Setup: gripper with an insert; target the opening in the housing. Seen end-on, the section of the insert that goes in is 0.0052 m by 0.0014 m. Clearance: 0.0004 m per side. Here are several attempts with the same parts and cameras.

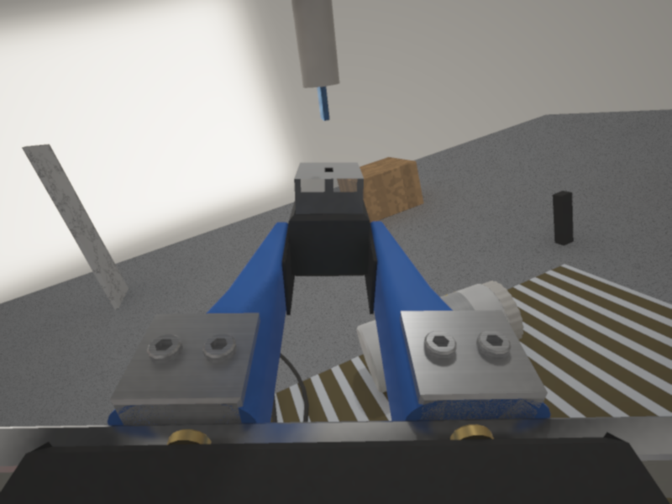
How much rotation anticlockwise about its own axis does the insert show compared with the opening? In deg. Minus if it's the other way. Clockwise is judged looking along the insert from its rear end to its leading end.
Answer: +10
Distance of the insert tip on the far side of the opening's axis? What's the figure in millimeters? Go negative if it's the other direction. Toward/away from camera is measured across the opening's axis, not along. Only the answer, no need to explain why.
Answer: -1.4
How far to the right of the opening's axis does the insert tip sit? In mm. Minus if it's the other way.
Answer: -0.7
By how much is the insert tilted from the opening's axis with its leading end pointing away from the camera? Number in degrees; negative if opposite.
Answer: +3
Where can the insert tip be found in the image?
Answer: [325, 119]
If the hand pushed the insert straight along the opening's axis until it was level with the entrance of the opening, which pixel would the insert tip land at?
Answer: [325, 171]

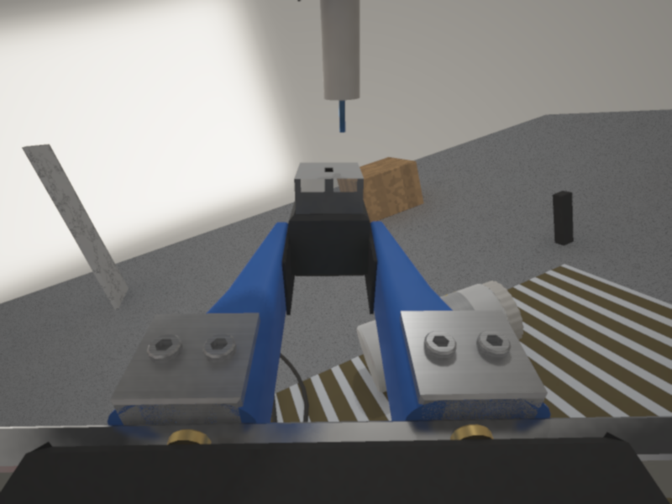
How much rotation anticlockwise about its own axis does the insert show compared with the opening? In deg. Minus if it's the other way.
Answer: -2
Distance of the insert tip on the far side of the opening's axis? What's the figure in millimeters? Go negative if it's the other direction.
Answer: +0.2
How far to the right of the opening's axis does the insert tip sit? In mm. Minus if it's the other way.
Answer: +3.3
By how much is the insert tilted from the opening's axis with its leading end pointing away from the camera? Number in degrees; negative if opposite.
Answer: +4
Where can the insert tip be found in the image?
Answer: [342, 130]
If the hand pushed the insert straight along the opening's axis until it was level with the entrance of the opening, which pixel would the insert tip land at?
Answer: [342, 169]

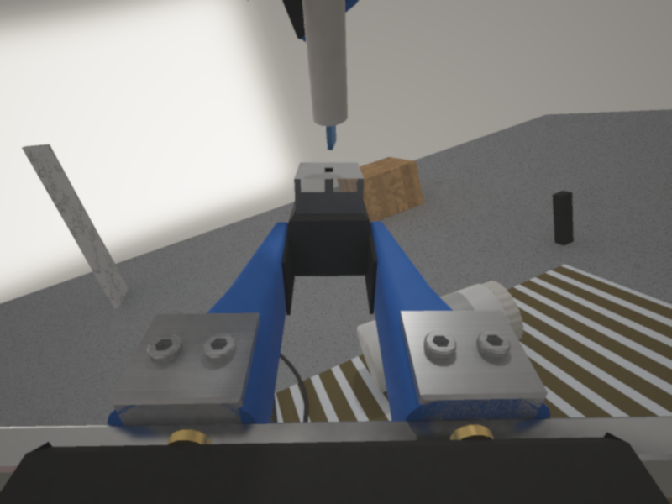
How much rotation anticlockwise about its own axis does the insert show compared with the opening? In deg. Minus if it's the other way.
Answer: -13
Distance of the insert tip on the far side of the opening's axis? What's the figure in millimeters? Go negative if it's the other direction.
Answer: +3.3
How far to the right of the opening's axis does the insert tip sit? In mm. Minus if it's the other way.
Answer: +0.8
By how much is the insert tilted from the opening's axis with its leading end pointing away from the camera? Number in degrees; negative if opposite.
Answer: +20
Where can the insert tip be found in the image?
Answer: [331, 145]
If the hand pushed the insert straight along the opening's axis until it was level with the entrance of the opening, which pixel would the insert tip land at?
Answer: [332, 167]

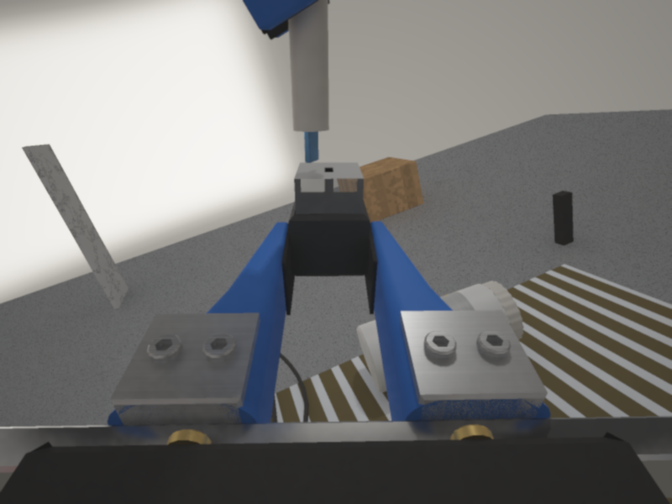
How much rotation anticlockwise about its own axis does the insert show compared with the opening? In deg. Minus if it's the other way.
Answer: -23
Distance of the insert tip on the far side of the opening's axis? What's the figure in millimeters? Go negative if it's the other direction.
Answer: -1.0
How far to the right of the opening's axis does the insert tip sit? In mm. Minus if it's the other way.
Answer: -4.0
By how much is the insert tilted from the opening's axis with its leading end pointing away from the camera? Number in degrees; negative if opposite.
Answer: -1
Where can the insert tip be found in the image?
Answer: [312, 161]
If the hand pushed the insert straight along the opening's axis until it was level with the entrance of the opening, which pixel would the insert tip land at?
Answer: [312, 170]

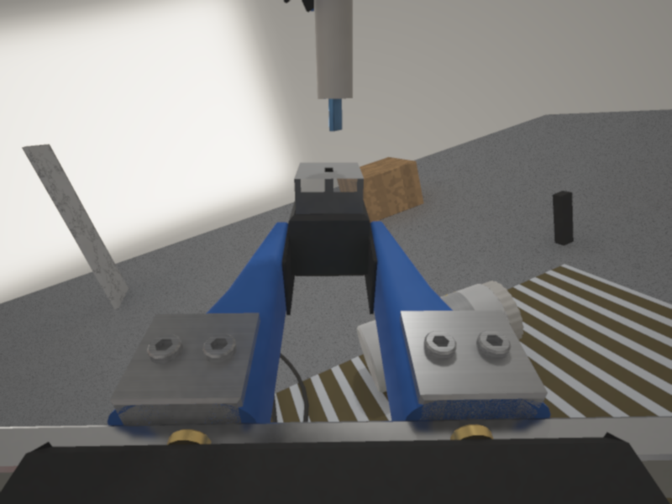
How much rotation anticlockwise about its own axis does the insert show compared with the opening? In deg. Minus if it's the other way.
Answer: -25
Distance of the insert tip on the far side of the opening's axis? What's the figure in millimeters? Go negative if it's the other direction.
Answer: +2.7
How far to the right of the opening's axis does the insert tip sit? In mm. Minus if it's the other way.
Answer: +1.7
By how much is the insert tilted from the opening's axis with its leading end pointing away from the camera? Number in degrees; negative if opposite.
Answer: -2
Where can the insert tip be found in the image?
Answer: [335, 130]
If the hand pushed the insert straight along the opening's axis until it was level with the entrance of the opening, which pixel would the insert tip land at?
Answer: [335, 167]

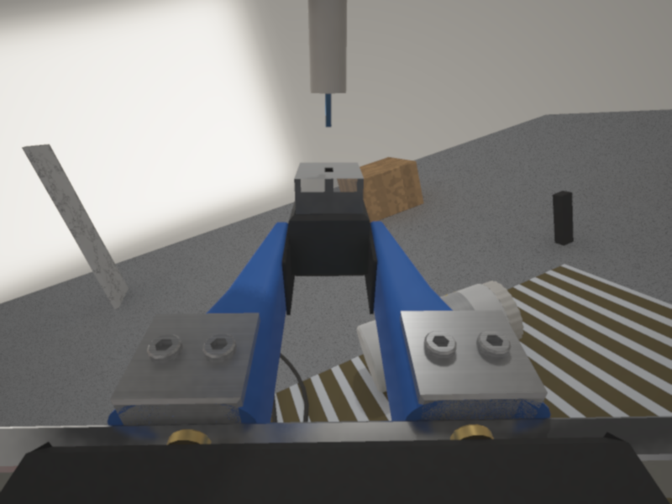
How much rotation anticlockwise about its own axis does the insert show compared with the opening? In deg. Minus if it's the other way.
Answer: 0
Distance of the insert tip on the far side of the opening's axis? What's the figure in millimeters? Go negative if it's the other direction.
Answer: -0.3
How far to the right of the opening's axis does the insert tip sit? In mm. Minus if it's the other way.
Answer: 0.0
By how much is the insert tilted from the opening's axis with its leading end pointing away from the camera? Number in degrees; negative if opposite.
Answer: 0
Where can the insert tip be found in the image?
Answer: [328, 126]
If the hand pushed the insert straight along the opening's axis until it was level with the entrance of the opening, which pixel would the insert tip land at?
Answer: [328, 170]

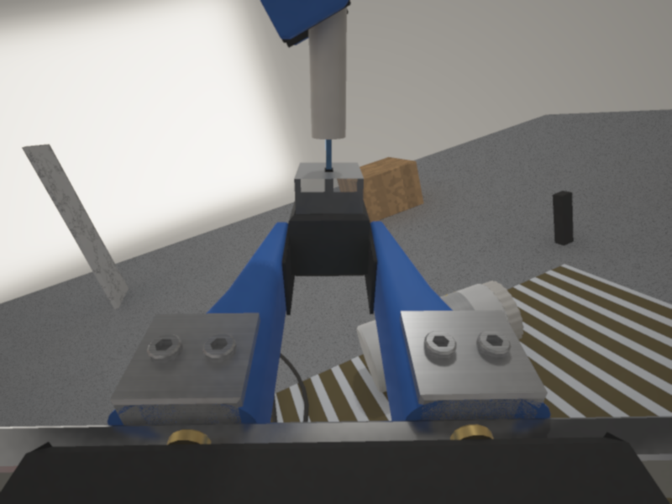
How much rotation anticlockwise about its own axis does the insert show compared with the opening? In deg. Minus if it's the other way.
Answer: 0
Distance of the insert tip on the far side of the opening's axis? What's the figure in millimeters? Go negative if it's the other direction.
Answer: 0.0
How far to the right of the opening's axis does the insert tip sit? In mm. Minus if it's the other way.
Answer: 0.0
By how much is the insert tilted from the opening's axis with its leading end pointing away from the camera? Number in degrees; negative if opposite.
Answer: 0
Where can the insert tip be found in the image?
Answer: [328, 167]
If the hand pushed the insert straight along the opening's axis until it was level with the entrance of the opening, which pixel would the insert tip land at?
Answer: [328, 169]

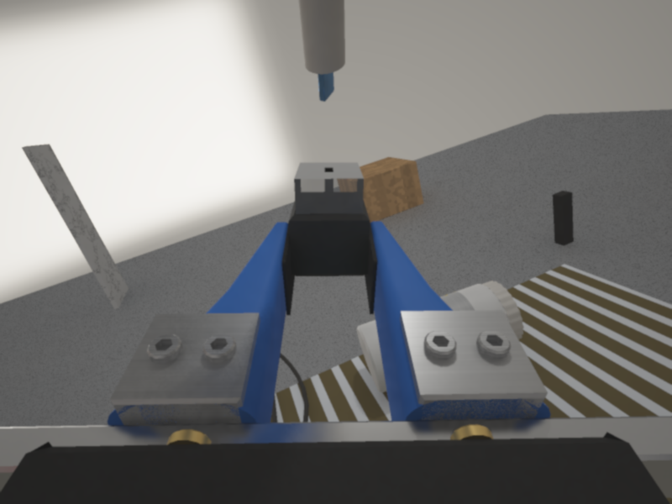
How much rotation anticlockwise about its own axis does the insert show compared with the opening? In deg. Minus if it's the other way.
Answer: -25
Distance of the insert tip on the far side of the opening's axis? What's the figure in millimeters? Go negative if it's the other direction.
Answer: -2.3
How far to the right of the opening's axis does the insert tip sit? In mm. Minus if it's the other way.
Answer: -0.3
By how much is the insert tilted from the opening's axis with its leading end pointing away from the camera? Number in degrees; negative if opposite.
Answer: +28
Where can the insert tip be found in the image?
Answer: [327, 95]
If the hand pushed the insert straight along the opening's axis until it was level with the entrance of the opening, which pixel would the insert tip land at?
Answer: [327, 171]
